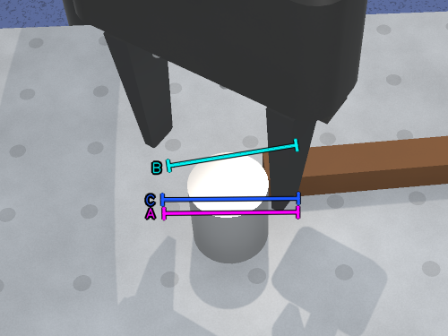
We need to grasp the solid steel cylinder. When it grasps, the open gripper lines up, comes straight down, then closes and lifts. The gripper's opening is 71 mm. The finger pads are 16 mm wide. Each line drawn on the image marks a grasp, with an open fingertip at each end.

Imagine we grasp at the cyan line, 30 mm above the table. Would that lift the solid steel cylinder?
No.
